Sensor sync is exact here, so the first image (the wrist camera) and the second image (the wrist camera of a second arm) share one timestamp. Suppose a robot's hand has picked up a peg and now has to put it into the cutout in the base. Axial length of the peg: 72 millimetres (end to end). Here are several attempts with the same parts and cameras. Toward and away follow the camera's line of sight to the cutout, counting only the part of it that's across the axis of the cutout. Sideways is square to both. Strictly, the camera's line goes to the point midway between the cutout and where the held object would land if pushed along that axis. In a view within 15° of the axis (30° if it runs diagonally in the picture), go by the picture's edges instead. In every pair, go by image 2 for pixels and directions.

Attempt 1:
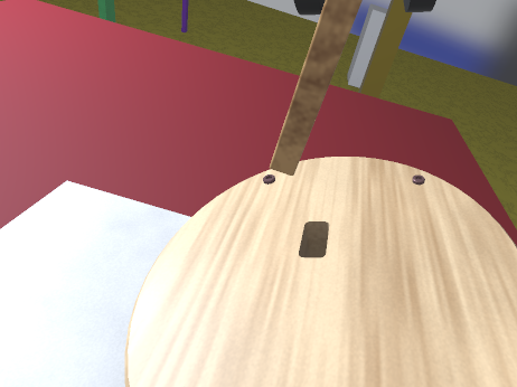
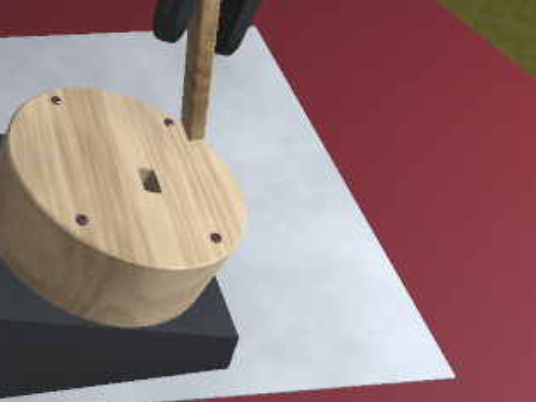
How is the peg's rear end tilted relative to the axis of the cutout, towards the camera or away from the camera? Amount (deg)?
Towards, 15.0°
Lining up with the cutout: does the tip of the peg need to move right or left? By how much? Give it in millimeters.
Left, 4.3 mm
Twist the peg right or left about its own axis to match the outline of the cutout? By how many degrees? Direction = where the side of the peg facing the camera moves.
0.0°
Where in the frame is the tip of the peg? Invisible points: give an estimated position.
(192, 128)
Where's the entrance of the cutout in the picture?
(149, 180)
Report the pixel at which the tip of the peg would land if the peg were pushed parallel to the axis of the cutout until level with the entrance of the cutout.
(160, 182)

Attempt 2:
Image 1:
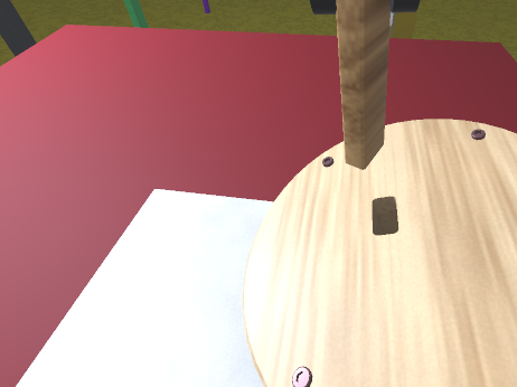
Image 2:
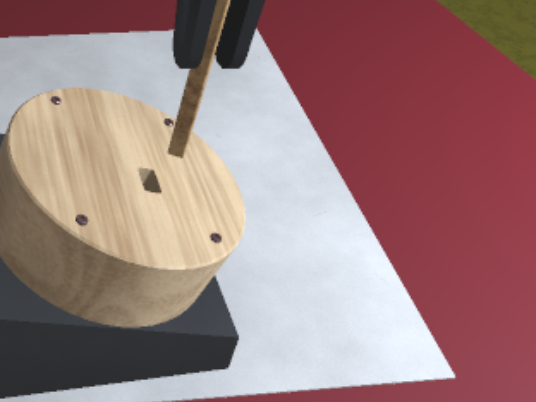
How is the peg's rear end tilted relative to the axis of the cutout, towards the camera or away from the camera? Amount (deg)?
Towards, 7.8°
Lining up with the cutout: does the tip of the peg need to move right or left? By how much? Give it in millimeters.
Left, 3.1 mm
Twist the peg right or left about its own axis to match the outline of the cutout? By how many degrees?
Right, 28.5°
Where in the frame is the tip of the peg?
(178, 146)
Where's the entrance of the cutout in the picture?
(149, 180)
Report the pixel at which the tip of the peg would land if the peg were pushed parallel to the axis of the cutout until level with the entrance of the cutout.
(153, 188)

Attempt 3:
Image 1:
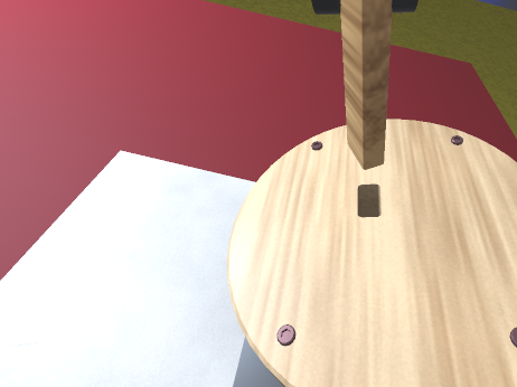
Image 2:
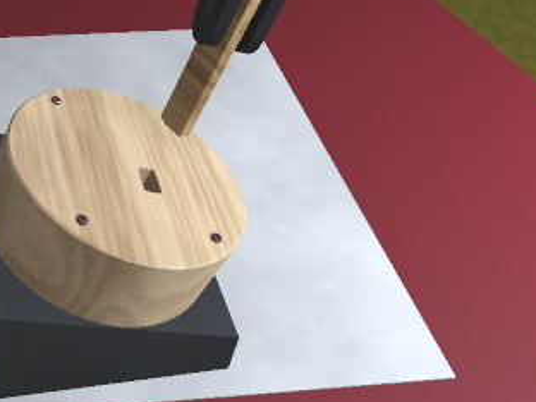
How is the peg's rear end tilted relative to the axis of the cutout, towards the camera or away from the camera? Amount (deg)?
Towards, 1.5°
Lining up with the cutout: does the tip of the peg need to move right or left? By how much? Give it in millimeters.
Right, 2.1 mm
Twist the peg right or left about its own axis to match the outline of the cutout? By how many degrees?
Left, 23.8°
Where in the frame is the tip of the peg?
(174, 125)
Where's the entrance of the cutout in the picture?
(149, 180)
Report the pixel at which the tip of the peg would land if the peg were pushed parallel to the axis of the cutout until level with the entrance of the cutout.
(147, 173)

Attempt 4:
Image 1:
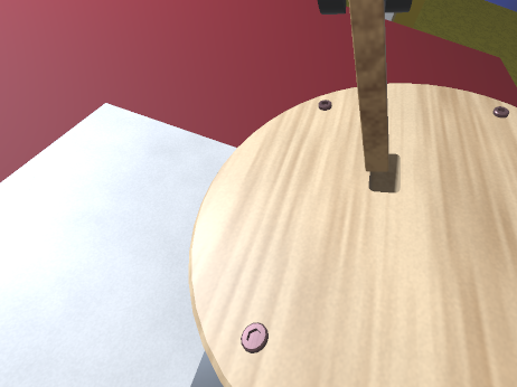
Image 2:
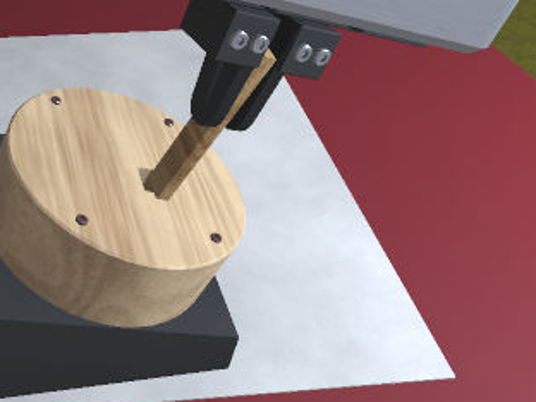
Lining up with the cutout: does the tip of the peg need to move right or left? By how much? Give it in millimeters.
Left, 4.8 mm
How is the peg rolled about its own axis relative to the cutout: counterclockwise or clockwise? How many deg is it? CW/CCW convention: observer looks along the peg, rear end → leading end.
Counterclockwise, 2.0°
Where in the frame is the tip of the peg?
(158, 188)
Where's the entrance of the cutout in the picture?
(149, 180)
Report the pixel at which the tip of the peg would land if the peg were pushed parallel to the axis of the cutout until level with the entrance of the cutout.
(157, 189)

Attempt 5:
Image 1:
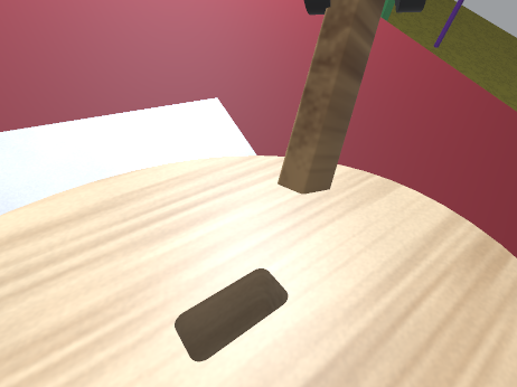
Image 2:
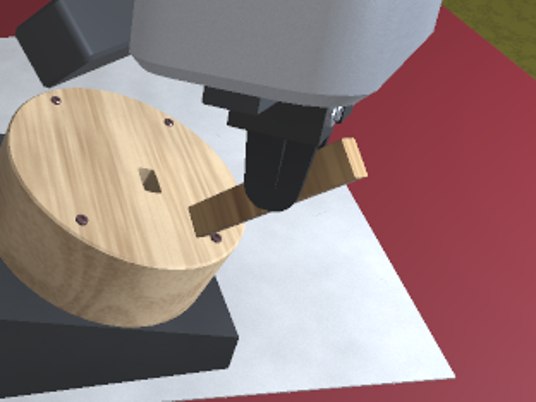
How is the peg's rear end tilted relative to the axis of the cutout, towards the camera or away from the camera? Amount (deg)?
Towards, 16.2°
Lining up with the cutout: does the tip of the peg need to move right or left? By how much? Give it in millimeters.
Left, 24.8 mm
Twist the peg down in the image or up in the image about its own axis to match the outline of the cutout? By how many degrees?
Up, 17.1°
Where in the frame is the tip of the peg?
(197, 221)
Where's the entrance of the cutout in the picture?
(149, 180)
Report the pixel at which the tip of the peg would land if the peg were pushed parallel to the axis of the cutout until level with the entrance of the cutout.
(194, 226)
